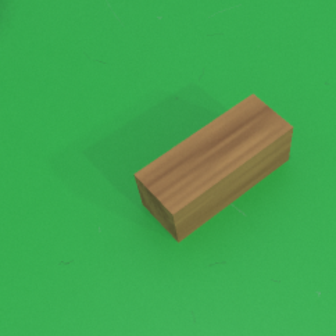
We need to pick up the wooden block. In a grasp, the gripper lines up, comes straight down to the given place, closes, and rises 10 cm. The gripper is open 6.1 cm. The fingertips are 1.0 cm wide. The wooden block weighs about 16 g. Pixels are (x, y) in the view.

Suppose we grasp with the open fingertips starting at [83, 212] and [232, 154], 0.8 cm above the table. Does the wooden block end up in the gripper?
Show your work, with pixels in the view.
Way in: a finger hits the wooden block at [229, 124].
Answer: No.
